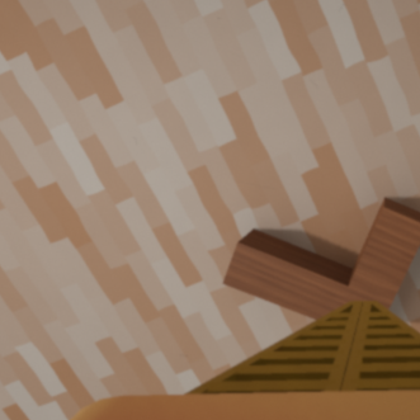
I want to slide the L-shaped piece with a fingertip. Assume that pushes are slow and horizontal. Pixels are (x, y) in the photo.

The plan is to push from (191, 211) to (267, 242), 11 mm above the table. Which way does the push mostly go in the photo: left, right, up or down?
right

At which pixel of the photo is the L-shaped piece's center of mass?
(338, 271)

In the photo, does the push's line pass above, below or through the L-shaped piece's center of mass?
Through it

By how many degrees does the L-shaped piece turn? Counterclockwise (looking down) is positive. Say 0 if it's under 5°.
0
